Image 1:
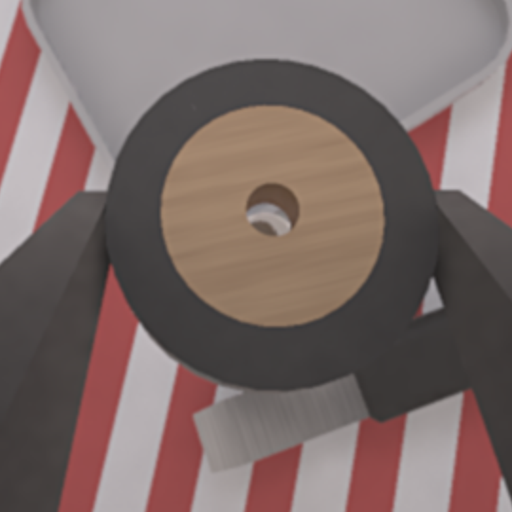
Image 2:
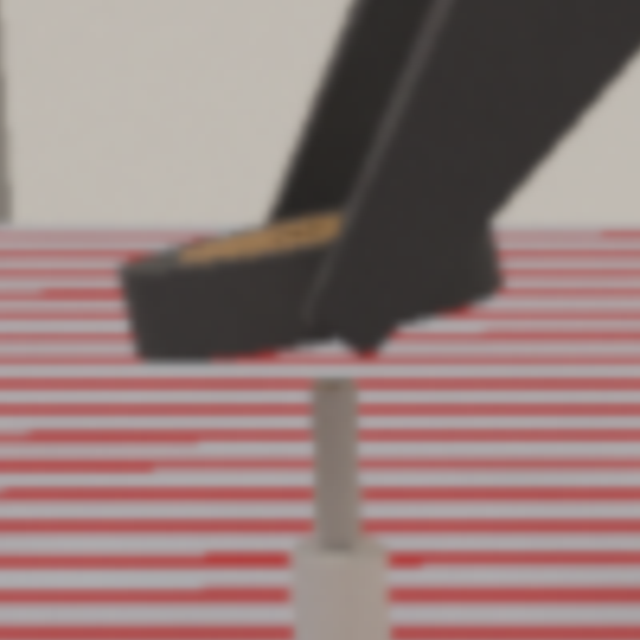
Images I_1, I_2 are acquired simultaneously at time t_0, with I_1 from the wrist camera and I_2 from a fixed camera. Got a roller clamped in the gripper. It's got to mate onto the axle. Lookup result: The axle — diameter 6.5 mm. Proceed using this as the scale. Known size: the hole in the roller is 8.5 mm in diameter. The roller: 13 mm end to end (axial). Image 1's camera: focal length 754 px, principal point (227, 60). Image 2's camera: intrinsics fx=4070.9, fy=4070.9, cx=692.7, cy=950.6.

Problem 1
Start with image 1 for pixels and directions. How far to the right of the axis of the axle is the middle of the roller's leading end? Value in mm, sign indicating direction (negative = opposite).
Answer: 1.3

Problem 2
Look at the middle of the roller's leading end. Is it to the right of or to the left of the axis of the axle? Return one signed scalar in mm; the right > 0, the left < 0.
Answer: 1.3

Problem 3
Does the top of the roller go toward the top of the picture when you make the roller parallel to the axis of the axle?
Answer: No

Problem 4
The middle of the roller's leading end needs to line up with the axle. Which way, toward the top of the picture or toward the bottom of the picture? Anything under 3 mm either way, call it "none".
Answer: none

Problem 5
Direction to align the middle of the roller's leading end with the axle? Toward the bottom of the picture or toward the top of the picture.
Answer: Down

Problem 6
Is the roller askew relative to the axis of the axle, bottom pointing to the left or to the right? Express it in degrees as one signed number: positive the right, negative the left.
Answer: -7.0

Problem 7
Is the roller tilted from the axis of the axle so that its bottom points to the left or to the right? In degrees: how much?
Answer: Left, 7.0°
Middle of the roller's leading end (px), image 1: (265, 228)
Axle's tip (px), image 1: (260, 238)
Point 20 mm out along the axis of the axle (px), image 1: (254, 230)
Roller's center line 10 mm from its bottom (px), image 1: (271, 213)
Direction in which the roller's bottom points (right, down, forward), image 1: [-0.04, 0.43, 0.90]
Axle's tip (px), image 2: (333, 381)
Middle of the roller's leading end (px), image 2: (321, 325)
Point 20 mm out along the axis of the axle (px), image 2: (329, 238)
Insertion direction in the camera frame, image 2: [0.00, 0.94, 0.35]
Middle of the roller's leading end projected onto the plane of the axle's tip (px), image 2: (323, 379)
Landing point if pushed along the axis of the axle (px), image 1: (267, 231)
